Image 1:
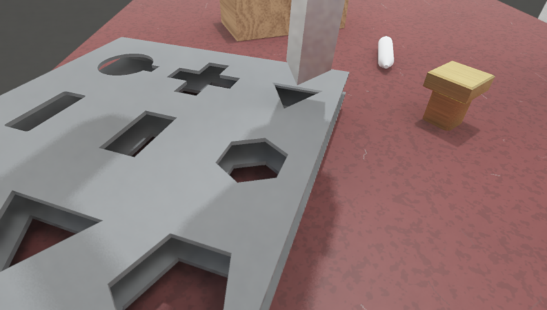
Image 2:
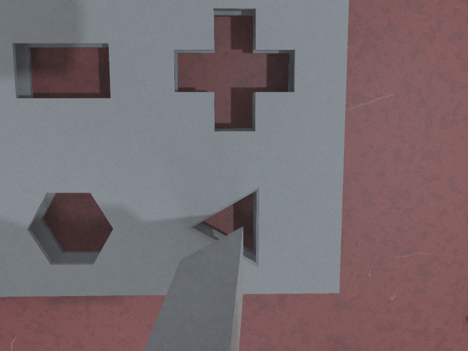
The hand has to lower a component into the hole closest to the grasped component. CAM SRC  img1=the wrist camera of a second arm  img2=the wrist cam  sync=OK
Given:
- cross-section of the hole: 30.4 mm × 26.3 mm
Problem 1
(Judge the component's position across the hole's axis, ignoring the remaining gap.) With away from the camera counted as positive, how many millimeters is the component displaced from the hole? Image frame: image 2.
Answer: 7.4 mm
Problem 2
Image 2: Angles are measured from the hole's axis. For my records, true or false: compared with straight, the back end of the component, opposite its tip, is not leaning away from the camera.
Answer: False
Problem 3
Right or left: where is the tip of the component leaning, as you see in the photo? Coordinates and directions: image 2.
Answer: right
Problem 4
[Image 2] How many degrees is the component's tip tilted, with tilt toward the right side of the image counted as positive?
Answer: 5°
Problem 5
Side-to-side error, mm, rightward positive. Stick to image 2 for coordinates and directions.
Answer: -5.6 mm
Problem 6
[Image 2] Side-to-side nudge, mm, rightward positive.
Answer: 5.6 mm
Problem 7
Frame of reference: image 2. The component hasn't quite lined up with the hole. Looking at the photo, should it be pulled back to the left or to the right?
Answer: It should be pulled back to the right.
